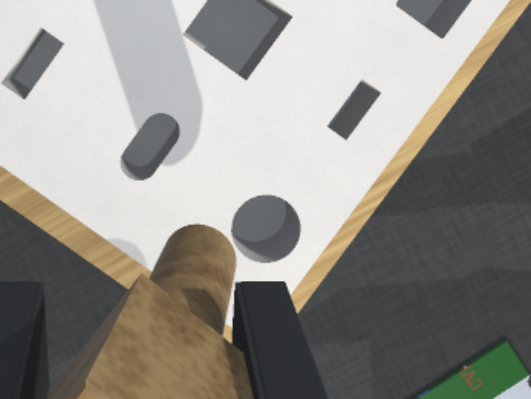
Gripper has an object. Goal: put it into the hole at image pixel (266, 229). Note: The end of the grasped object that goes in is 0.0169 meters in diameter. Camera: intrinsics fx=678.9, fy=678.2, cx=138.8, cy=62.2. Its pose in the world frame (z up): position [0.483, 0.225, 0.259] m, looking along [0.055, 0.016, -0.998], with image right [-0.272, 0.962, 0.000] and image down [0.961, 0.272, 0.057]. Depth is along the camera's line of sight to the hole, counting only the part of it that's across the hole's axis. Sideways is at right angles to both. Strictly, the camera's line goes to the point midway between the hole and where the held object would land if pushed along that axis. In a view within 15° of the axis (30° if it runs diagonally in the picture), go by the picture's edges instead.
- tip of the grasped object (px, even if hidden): [200, 257]
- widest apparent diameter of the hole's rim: 69 px
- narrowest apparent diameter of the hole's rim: 67 px
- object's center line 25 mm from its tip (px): [183, 307]
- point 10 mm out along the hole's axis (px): [273, 241]
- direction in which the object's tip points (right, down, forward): [0.22, -0.11, 0.97]
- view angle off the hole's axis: 20°
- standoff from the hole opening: 14.0 mm
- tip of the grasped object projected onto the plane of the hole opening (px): [195, 238]
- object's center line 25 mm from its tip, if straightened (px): [211, 301]
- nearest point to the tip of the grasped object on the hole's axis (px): [277, 247]

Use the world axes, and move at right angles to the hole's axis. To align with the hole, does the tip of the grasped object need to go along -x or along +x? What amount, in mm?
7.1 mm -x

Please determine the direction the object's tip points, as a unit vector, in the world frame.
[-0.12, 0.20, -0.97]

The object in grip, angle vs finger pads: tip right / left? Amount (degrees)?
13° right

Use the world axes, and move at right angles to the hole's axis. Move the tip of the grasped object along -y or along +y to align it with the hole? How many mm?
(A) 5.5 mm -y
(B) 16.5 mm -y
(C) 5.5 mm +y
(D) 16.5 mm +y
D

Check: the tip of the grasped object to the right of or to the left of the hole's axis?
left

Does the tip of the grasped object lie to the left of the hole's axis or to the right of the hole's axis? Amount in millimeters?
17.2 mm left

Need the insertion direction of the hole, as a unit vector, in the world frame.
[0.00, 0.00, -1.00]

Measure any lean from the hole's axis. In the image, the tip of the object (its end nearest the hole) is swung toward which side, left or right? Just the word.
right

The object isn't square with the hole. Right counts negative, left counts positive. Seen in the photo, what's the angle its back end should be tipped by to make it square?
-13°
